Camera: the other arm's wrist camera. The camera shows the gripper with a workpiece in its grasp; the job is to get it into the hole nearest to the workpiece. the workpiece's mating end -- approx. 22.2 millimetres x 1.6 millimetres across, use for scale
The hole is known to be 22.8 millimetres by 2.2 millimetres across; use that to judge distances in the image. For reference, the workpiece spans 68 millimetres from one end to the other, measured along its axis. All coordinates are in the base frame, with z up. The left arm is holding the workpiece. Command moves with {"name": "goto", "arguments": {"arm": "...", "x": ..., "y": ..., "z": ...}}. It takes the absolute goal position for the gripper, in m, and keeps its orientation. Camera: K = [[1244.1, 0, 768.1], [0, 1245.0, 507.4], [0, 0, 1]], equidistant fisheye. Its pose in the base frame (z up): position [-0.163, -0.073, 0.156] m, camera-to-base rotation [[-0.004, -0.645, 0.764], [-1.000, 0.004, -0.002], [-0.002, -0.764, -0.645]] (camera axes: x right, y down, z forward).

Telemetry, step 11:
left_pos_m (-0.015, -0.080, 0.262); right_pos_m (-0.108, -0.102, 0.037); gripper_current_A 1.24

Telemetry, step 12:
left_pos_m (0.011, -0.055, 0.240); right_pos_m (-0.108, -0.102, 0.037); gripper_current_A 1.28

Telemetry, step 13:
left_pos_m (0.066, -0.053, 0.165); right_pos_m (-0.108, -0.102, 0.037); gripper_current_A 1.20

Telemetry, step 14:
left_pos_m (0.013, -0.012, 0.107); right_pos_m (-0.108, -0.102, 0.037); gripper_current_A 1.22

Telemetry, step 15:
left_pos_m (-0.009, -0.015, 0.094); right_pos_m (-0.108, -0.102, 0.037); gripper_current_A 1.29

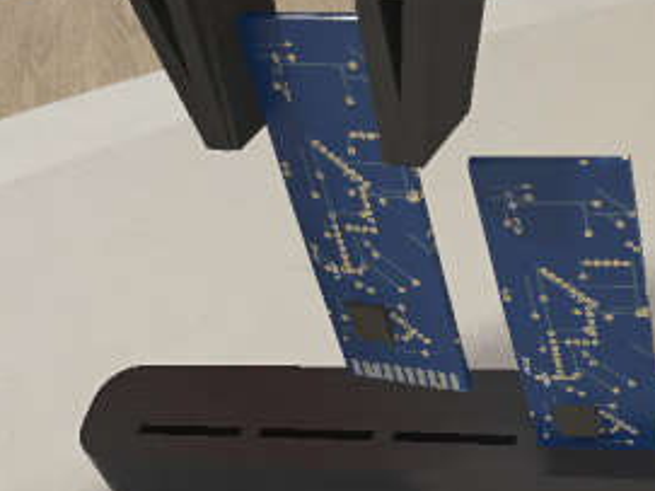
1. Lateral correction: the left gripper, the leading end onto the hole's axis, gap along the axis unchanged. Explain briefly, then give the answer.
Now at (-0.009, -0.015, 0.094)
Move by (0.001, -0.003, 0.000)
x: -0.009 + 0.001 = -0.008
y: -0.015 - 0.003 = -0.018
z: 0.094 + 0.000 = 0.094
So: {"name": "goto", "arguments": {"arm": "left", "x": -0.008, "y": -0.018, "z": 0.094}}
